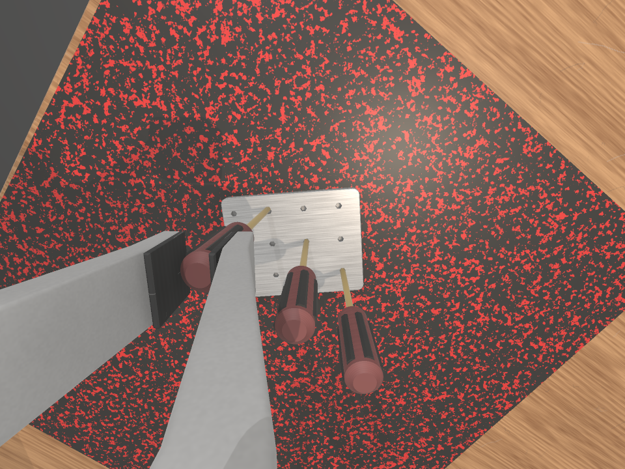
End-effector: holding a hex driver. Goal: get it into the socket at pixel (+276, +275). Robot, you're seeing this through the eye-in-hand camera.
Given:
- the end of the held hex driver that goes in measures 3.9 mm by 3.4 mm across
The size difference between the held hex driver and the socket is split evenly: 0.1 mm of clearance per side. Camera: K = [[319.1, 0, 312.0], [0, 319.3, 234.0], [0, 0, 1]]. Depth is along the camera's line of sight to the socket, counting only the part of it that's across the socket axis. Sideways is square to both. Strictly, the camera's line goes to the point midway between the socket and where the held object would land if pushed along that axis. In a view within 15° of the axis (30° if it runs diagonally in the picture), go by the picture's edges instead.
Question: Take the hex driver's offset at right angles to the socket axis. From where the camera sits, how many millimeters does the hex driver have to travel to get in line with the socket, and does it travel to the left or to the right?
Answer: 25.8 mm, to the right

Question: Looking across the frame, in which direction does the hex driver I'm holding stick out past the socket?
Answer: To the left.

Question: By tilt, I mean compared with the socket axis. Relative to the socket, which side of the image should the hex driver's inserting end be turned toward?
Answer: Left

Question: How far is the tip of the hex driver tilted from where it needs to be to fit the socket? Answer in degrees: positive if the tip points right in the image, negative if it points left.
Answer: +2°

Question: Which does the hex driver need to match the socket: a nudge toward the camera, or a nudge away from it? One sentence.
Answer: It needs a nudge away from the camera.
